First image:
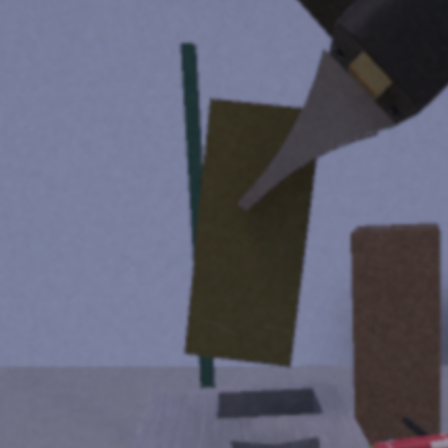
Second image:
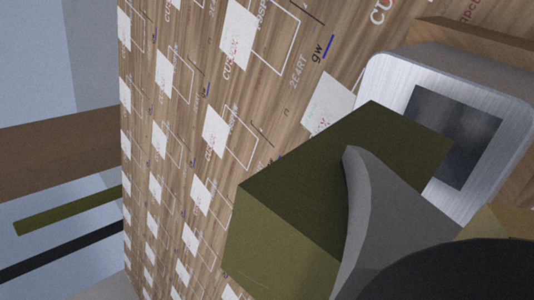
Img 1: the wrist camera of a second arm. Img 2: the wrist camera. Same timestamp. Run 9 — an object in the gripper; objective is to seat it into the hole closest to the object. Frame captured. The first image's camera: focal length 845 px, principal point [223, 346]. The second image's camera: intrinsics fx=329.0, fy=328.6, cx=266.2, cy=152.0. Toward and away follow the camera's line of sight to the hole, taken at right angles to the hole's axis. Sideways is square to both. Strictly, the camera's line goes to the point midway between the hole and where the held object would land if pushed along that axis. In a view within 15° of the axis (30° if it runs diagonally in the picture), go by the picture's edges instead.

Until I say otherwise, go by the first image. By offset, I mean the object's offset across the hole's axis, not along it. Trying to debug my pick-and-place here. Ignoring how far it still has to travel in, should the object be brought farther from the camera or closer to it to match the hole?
Farther

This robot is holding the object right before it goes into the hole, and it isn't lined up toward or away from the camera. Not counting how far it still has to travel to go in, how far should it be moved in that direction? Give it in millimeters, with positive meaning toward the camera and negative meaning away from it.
-7.2 mm

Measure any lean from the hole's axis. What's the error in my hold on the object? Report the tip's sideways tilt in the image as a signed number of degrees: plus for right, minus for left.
-9°

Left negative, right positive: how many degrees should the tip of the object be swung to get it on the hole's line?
9°

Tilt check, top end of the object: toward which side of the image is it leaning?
Right

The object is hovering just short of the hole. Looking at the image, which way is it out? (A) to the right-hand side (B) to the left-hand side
B
